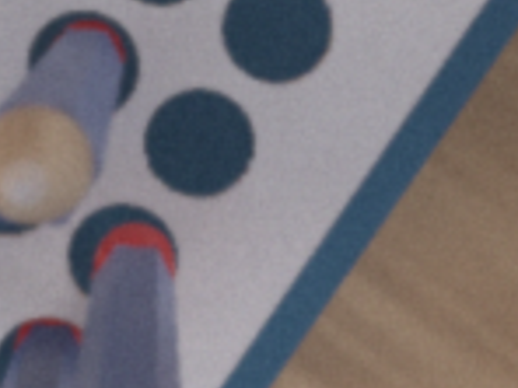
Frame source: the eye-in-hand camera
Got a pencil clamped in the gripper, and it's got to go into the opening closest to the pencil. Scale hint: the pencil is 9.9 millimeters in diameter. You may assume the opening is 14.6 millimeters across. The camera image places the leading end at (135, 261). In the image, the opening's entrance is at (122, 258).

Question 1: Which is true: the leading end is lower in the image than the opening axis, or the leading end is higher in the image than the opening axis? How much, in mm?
higher, 0.3 mm

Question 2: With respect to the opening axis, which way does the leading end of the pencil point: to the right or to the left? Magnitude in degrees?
right, 0.2°

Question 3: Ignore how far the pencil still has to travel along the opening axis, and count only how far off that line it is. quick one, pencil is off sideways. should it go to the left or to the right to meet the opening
to the left

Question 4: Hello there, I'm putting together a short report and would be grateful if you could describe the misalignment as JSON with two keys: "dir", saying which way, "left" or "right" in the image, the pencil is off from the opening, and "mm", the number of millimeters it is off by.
{"dir": "right", "mm": 1.7}

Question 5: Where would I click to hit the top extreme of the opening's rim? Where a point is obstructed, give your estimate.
(122, 203)

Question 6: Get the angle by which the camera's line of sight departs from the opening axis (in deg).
9.6°

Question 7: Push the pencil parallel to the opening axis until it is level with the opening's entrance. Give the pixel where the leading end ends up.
(135, 256)

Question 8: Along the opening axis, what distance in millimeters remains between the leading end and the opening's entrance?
Hard to tell from nearly end-on: roughly 0 to 21 mm. A side view would settle it.

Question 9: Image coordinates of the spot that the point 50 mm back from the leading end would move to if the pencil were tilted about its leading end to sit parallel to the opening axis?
(132, 343)

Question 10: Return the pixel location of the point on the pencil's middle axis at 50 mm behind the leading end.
(130, 343)
